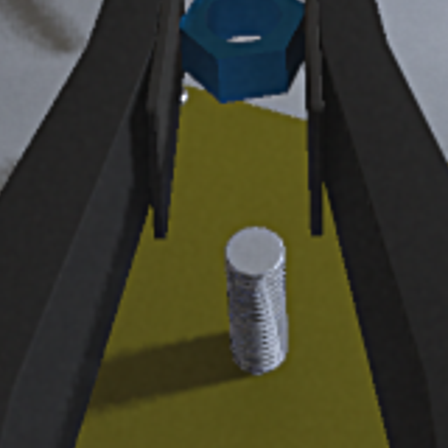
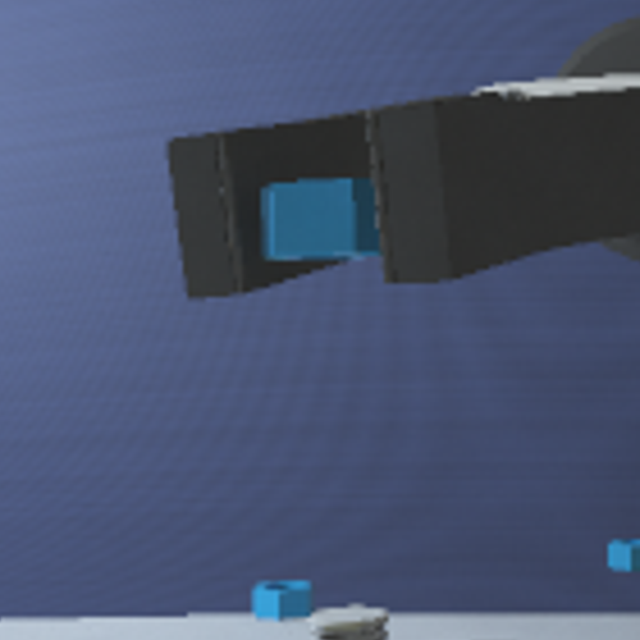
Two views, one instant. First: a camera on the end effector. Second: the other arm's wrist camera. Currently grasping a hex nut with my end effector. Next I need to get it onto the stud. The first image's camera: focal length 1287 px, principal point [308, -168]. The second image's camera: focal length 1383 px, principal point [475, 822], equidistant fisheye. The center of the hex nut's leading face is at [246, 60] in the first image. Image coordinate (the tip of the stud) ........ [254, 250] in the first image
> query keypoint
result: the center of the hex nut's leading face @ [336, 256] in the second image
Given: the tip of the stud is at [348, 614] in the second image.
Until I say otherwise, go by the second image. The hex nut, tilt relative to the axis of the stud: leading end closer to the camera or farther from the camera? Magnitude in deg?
2° farther
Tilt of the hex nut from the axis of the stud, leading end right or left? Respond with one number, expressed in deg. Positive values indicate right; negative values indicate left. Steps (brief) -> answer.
Leading end at [336, 256]
10 mm back along its center line: [334, 172]
If it were straight, that would be at [334, 172]
The difference has a component of 0.5 px right
At about 8.69 px/mm, that's 0.5 / 8.69 = 0.1 mm
Its upper end leans asin(0.1 / 10) = 1° that way, so its leading end points left
Final answer: -1
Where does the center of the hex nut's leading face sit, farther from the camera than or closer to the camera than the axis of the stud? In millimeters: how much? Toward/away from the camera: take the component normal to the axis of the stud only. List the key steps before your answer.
The second image: leading end at [336, 256], stud at [348, 614]
The first image: leading end at [246, 60], stud at [254, 250]
Let g be the gap along the axis, d the offset away from the second image's camera, and s the offset to the right in the second image
s ≈ 0.0 mm
In the second image it looks 42.0 mm out along the axis: 0.98 g + 0.2 d = 42.0
In the first image it looks 25.9 mm out along the axis: 0.61 g - 0.72 d - 0.32 s = 25.9
Solving: g = 42.8 mm, d = 0.3 mm
Final answer: 0.3 mm farther
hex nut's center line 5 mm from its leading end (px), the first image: [244, 34]
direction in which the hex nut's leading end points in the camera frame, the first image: [0.03, 0.84, 0.54]
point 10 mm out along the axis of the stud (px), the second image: [345, 532]
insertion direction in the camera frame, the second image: [0.02, 0.94, 0.34]
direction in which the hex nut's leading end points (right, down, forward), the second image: [0.01, 0.93, 0.38]
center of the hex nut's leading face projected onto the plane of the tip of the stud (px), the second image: [348, 613]
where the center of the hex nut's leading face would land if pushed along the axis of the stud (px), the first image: [255, 251]
